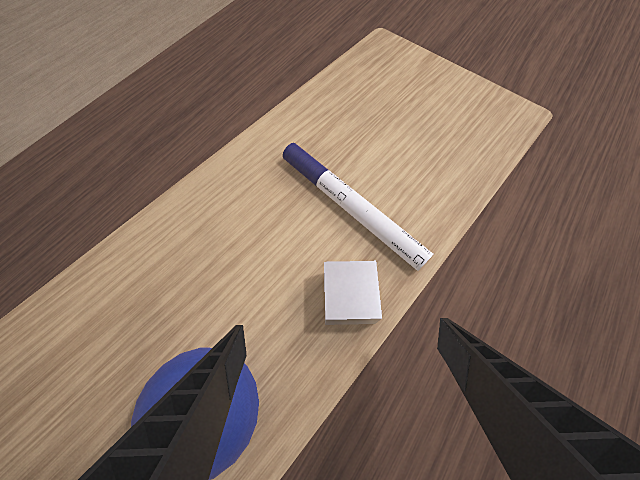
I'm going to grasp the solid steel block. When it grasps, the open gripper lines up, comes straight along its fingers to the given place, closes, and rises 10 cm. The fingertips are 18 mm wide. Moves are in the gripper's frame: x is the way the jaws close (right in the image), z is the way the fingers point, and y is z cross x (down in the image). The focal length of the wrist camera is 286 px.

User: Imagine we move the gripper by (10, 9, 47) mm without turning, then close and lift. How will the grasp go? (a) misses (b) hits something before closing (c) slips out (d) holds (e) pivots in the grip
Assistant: d

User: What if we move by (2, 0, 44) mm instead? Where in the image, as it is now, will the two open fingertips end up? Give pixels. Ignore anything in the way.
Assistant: (264, 297) and (412, 292)
